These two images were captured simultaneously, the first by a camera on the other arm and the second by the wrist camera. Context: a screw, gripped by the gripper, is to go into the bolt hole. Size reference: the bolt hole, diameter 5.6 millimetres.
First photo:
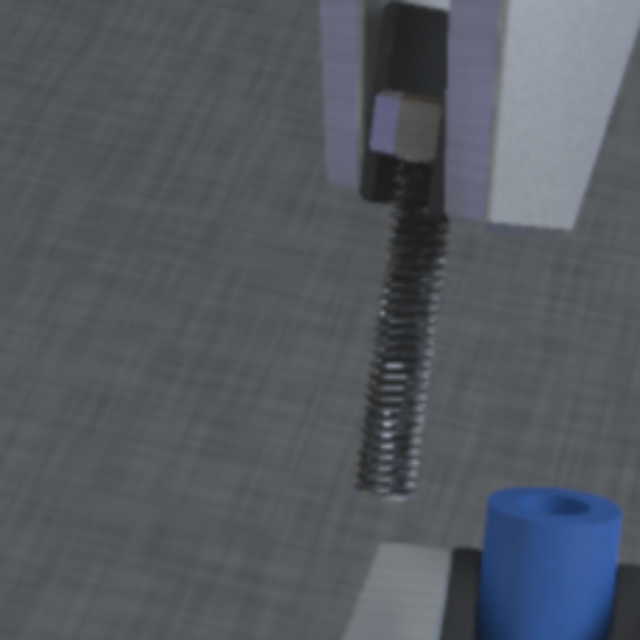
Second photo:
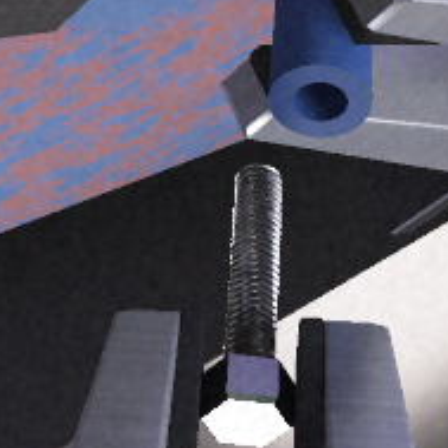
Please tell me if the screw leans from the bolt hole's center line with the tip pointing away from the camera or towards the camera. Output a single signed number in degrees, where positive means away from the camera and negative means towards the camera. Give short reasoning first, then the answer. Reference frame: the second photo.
If it were straight, the screw would be seen about 49° from end-on
It's seen about 47° from end-on
Its back end leans 49 - 47 = 2° towards the camera, so its tip points away from the camera
Answer: 2

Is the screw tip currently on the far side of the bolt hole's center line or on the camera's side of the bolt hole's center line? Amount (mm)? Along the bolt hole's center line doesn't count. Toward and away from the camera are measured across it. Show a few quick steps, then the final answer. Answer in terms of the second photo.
The second photo: tip at (259, 178), bolt hole at (319, 102)
The first photo: tip at (383, 492), bolt hole at (554, 504)
Let g be the gap along the axis, d the offset away from the second photo's camera, and s the offset to the right in the second photo
s ≈ -5.8 mm
In the second photo it looks 8.3 mm out along the axis: 0.72 g + 0.7 d + 0.02 s = 8.3
In the first photo it looks -0.4 mm out along the axis: 0.96 g - 0.16 d - 0.21 s = -0.4
Solving: g = 0.3 mm, d = 11.7 mm
Answer: 11.7 mm to the far side

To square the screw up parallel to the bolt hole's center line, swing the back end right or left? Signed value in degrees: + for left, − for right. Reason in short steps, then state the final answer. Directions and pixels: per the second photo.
Tip at (259, 178)
20 mm back along its center line: (250, 331)
If it were straight, that would be at (246, 337)
The difference has a component of 3.9 px right
At about 10.58 px/mm, that's 3.9 / 10.58 = 0.4 mm
Its back end leans asin(0.4 / 20) = 1° that way, so its tip points left
Answer: 1
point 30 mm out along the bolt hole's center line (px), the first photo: (593, 115)
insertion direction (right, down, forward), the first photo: [-0.10, 0.99, 0.12]
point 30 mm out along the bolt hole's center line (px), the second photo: (311, 360)
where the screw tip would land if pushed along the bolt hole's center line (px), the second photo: (259, 176)
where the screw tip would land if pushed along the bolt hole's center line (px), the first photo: (383, 495)

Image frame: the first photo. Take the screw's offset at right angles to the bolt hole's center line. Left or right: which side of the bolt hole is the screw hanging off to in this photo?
left

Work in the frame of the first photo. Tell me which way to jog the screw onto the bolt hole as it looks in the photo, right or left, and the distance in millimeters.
Right, 13.1 millimeters
